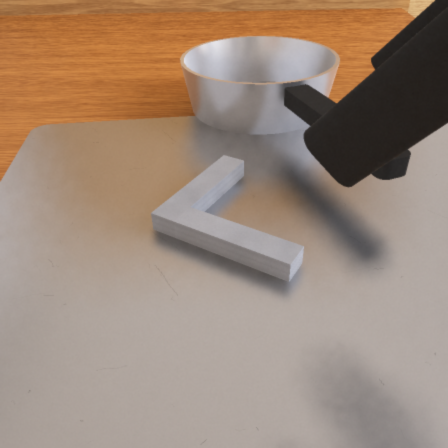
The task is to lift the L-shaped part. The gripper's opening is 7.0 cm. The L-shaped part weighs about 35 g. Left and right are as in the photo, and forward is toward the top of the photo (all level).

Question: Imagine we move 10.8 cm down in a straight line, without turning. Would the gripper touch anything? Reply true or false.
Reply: true
